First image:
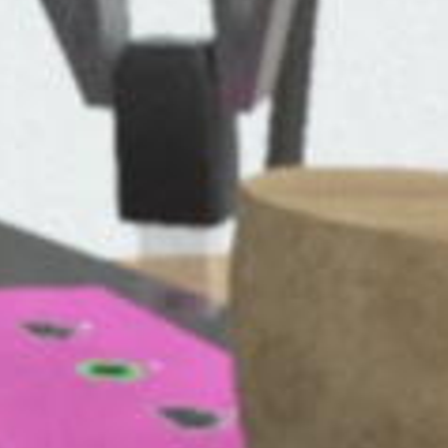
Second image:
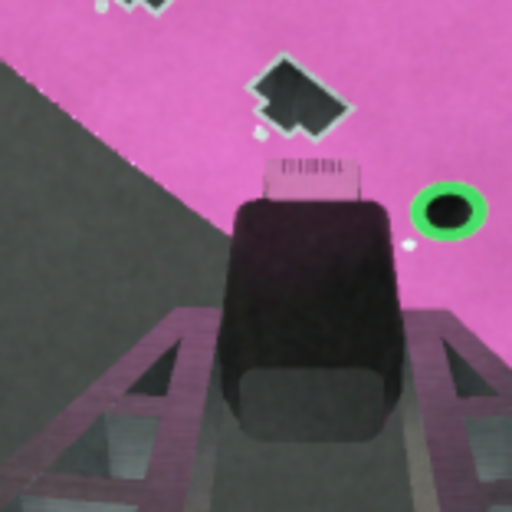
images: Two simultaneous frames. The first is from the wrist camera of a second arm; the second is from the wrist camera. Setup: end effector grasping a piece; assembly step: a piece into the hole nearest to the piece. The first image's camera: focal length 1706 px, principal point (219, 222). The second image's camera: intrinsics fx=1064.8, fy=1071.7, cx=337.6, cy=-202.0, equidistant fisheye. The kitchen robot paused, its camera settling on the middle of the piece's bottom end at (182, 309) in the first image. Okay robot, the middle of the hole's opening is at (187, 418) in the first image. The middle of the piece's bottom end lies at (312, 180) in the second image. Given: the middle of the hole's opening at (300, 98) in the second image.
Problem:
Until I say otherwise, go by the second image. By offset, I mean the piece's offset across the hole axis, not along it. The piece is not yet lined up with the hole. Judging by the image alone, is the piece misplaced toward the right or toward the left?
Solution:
Toward the right

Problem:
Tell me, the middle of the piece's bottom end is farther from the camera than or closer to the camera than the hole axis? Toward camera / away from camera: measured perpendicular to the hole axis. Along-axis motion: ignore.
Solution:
Farther

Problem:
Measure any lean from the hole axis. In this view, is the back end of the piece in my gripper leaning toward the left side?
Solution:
No

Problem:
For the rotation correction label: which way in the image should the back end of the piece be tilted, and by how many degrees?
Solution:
Left, 3.6°

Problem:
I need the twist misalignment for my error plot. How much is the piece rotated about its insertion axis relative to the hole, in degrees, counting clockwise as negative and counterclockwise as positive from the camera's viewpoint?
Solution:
41.6°

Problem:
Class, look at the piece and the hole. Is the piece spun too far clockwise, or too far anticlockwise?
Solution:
anticlockwise

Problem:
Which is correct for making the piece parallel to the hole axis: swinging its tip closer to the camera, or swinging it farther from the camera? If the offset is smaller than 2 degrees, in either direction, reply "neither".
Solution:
Closer
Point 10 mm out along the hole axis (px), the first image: (192, 357)
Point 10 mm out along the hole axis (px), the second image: (293, 137)
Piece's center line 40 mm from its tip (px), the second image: (311, 384)
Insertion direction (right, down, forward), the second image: [0.06, -0.28, 0.96]
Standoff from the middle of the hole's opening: 17 mm
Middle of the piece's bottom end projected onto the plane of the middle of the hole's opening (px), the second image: (321, 109)
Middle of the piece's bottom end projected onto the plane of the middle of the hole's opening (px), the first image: (173, 412)
